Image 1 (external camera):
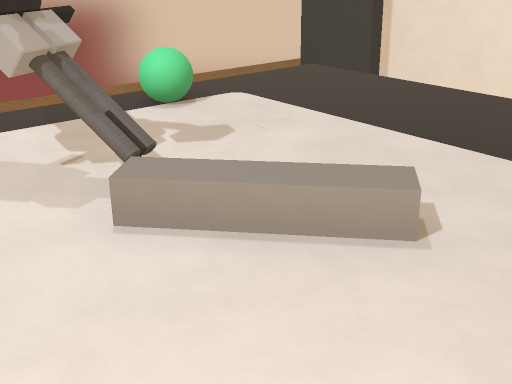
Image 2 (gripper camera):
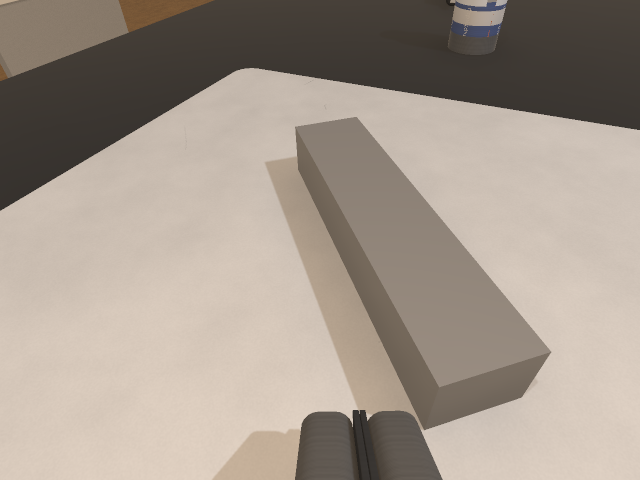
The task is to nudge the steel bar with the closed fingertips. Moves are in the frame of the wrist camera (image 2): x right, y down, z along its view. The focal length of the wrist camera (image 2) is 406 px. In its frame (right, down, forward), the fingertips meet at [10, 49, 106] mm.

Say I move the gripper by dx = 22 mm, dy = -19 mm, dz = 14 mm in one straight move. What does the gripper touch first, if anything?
The steel bar

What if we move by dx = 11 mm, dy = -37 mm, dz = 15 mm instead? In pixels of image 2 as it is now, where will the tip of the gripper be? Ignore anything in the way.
[389, 278]

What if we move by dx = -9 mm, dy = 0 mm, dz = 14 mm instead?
[324, 405]

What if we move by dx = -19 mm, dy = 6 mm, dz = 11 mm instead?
[289, 429]

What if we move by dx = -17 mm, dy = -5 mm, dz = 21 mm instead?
[299, 380]
